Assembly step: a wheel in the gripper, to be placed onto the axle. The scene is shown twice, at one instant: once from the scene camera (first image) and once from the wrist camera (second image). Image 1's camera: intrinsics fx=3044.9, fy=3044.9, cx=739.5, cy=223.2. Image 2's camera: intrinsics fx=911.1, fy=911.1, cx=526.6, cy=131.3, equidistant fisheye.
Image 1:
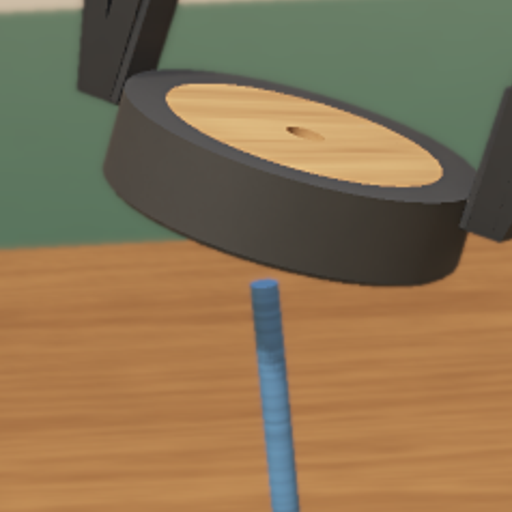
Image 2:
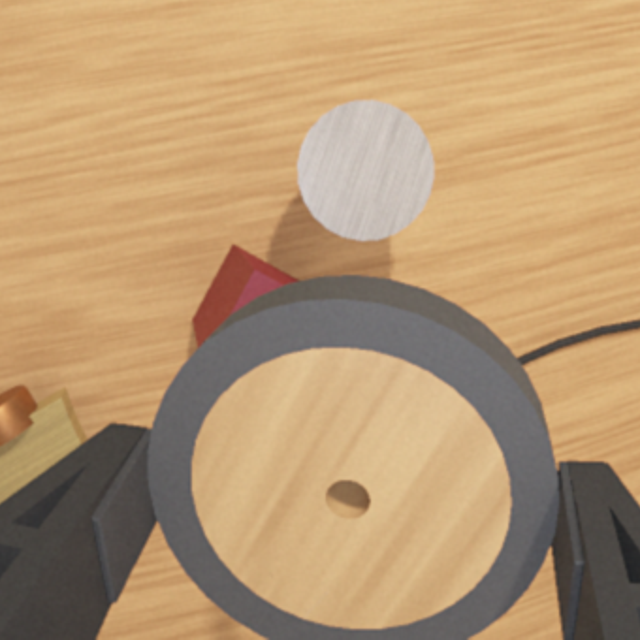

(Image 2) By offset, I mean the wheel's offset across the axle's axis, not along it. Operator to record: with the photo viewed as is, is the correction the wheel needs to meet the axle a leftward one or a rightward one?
Rightward
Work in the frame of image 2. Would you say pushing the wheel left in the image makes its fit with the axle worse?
Yes
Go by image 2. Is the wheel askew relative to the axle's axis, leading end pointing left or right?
Right
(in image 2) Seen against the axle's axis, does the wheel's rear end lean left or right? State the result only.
Left
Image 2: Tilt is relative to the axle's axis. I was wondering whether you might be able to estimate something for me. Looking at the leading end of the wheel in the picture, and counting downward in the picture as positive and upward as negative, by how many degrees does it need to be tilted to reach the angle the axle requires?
+6°
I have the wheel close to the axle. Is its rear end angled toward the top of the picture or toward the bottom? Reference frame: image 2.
Bottom
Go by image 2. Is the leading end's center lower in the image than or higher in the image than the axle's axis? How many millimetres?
Higher, 17 mm
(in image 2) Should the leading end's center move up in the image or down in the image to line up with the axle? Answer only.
Down
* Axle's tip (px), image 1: [264, 283]
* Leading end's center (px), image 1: [281, 218]
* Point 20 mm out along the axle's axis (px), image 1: [251, 147]
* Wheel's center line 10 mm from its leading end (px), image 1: [301, 148]
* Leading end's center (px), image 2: [359, 456]
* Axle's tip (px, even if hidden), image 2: [401, 526]
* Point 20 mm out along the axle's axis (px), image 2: [442, 581]
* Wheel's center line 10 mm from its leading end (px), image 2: [350, 491]
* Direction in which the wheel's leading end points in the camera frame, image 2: [-0.06, -0.08, 0.99]
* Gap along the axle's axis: 15 mm
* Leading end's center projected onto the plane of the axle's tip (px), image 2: [336, 424]
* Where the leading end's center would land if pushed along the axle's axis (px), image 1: [291, 325]
